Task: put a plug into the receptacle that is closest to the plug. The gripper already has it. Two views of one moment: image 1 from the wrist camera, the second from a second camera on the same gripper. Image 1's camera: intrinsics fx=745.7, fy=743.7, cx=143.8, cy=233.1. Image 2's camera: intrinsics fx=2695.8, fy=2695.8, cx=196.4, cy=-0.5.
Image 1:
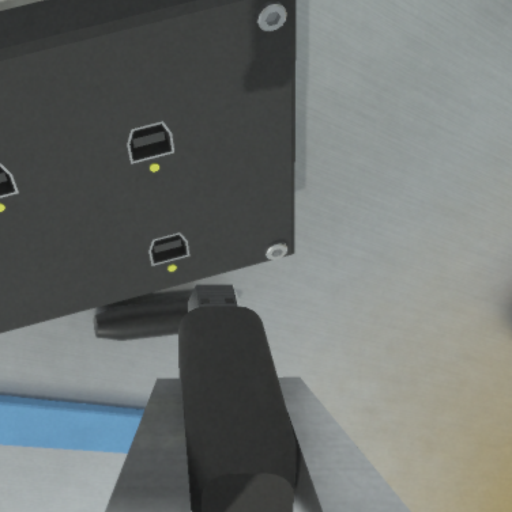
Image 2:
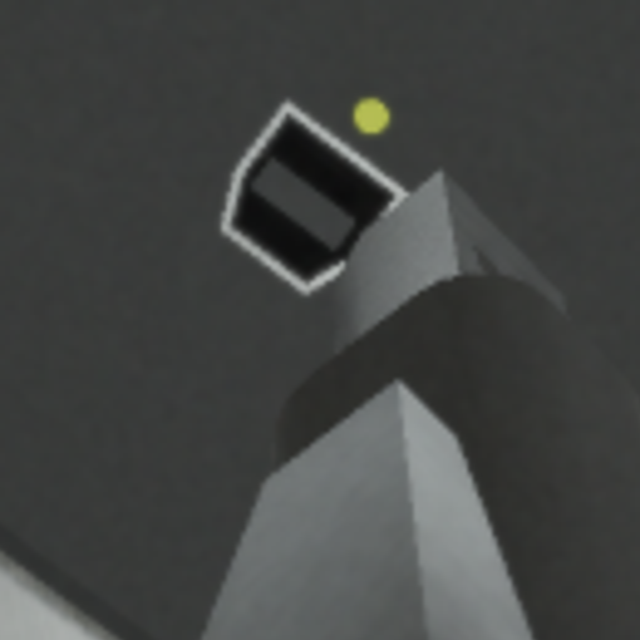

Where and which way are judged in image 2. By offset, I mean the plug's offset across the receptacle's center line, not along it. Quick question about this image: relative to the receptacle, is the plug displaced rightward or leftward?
It's displaced leftward.

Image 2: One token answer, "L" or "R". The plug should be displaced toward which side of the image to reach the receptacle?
R

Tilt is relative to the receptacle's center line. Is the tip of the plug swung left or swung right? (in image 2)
It's swung right.

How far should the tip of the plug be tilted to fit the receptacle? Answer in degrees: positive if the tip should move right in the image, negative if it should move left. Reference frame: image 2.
-7°

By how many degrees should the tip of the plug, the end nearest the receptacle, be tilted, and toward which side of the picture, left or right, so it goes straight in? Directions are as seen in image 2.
7° to the left

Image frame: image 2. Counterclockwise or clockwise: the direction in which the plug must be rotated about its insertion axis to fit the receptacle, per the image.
counterclockwise

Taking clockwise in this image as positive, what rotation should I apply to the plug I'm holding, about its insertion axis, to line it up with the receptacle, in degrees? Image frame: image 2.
-10°

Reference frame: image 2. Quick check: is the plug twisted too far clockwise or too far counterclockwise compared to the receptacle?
clockwise

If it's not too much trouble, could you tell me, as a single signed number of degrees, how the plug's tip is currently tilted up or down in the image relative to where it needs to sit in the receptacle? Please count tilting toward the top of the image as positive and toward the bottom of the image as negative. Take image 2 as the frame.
+25°

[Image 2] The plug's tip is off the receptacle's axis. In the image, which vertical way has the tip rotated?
Up

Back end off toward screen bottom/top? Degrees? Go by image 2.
Toward screen bottom, 25°

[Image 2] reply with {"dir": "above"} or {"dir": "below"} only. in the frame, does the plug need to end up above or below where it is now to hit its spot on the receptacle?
{"dir": "above"}

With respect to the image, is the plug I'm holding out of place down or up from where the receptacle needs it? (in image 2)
down

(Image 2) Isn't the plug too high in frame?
No
